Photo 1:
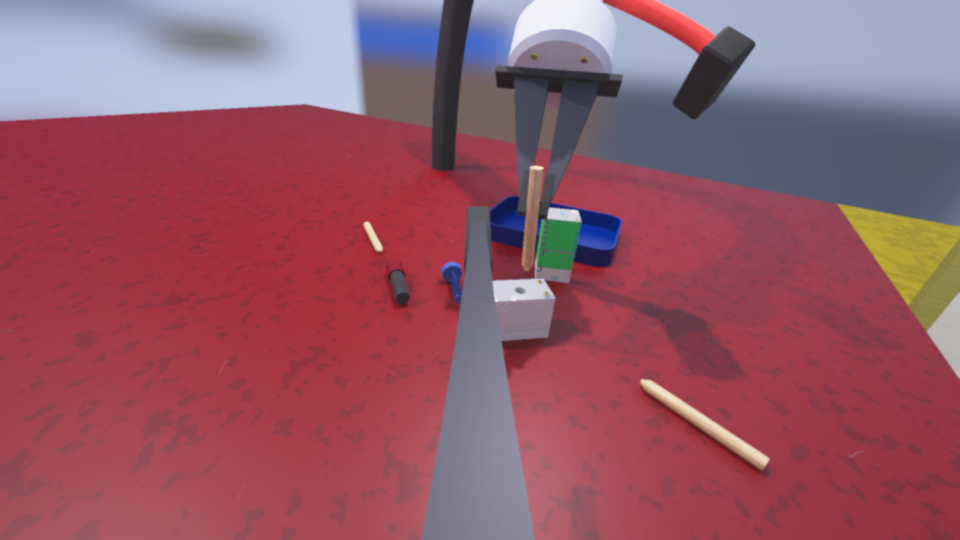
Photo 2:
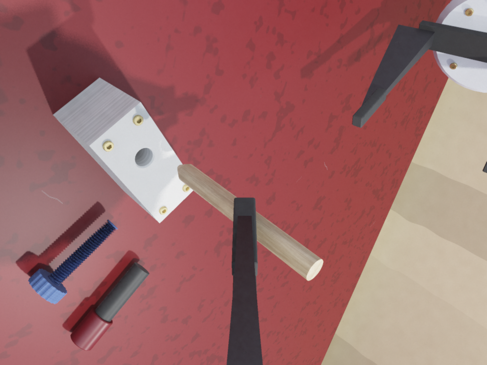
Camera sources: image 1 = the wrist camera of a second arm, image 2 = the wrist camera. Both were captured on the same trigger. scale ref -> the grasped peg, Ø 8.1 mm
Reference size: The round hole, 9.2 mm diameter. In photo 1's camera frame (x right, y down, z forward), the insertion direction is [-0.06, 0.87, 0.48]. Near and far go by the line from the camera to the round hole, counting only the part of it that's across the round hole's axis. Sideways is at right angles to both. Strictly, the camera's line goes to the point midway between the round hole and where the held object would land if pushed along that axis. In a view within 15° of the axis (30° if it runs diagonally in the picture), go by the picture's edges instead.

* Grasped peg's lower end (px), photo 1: (526, 270)
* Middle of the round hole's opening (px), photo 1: (520, 290)
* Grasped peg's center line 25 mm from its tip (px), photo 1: (529, 238)
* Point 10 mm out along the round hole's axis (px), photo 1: (522, 278)
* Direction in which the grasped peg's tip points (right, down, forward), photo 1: [-0.02, 0.88, 0.47]
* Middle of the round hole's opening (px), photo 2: (144, 157)
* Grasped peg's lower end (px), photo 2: (179, 167)
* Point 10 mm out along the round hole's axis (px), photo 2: (156, 166)
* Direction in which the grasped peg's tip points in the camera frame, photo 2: [-0.68, -0.47, 0.57]
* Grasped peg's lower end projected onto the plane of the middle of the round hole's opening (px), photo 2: (153, 148)
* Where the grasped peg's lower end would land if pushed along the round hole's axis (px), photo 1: (523, 294)
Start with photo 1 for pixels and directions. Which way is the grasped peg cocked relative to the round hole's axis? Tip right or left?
Right
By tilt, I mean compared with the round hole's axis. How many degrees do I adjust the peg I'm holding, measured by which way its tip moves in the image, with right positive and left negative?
-2°
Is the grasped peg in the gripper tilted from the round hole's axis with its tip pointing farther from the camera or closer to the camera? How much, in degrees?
0°
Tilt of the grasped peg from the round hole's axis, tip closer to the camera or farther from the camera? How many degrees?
0°
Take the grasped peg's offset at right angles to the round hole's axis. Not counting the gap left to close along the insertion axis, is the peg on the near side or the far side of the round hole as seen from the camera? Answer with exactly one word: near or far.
near
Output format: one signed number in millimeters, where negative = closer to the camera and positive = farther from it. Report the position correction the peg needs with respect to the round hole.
5.1
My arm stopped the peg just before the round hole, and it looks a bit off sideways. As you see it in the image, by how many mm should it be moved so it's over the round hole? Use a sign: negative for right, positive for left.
+2.3 mm
